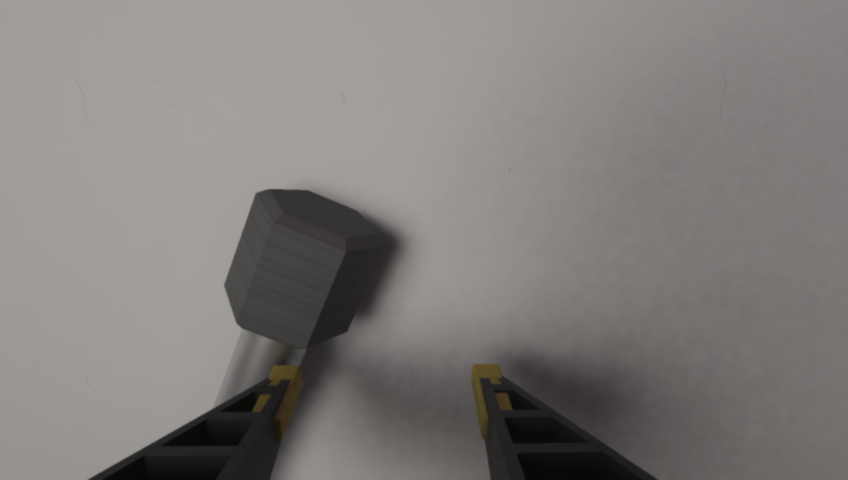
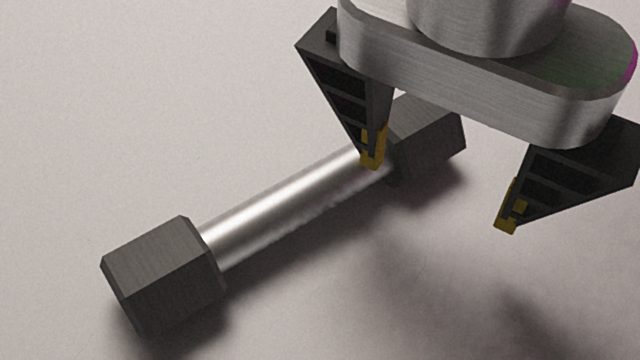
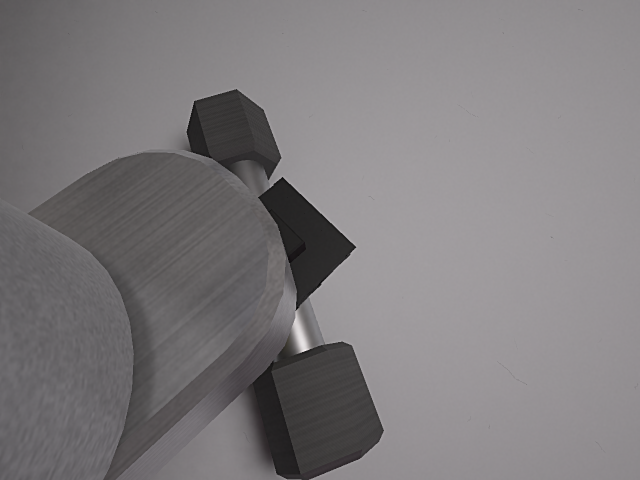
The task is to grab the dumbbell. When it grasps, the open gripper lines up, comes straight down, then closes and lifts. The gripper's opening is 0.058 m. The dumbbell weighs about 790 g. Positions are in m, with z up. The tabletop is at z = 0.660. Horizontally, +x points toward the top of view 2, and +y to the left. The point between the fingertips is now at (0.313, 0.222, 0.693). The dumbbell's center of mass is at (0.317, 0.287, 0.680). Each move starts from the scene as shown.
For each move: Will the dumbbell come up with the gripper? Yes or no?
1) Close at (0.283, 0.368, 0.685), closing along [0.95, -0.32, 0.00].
No
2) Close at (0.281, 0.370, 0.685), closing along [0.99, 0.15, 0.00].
No
